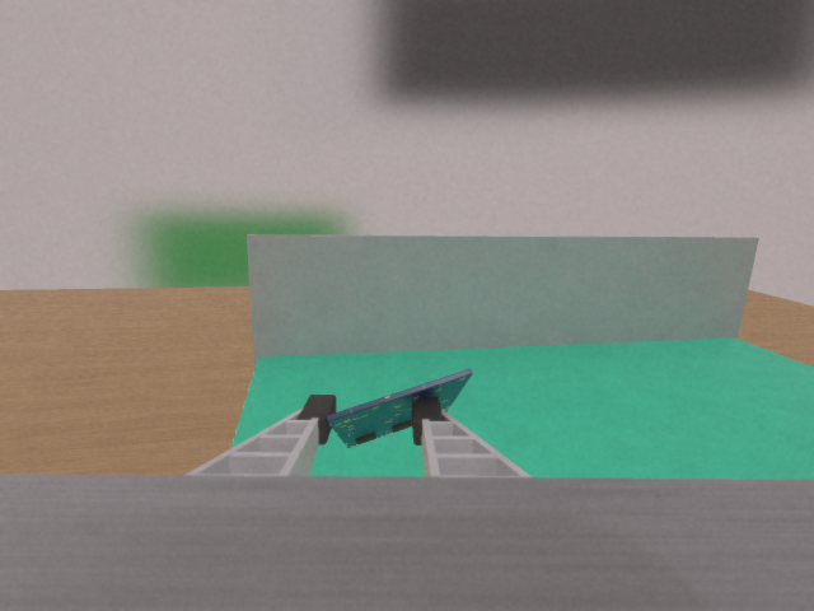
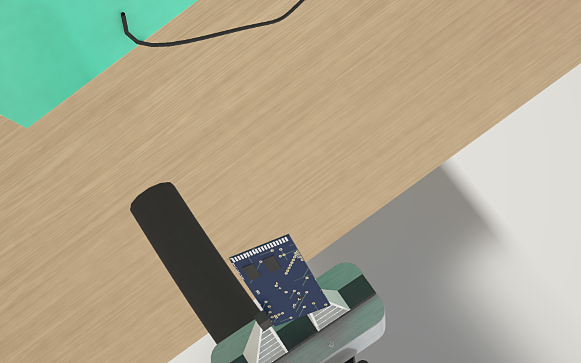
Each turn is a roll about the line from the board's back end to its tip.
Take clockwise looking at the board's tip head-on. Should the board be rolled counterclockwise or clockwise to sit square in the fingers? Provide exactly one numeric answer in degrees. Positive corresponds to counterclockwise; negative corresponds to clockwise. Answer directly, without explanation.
19
